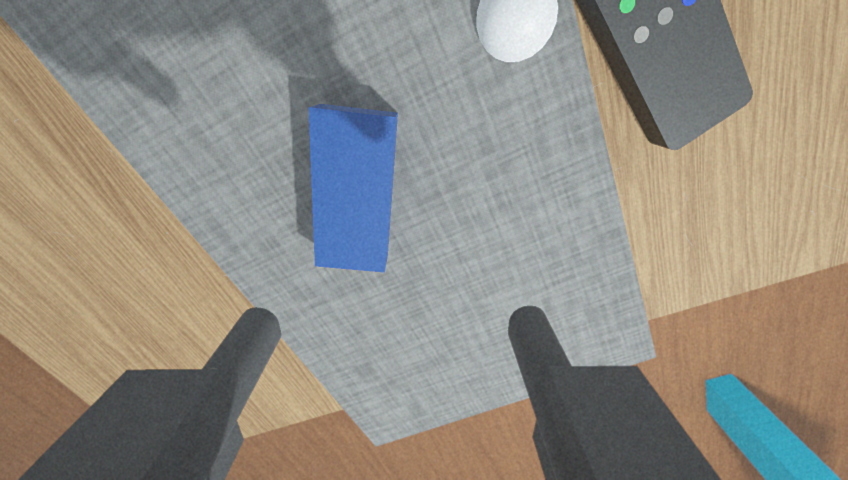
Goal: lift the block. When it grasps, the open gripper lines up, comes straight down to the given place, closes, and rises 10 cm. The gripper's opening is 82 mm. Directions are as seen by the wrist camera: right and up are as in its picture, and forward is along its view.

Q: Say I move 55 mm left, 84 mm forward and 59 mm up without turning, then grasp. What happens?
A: A finger hits the block on the way in.

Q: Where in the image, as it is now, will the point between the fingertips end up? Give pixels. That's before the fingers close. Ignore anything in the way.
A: (315, 193)

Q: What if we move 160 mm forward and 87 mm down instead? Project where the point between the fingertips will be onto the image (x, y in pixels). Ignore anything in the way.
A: (411, 381)

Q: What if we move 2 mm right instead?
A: (399, 325)

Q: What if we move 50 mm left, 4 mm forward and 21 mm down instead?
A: (259, 378)

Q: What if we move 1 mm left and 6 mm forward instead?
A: (392, 322)
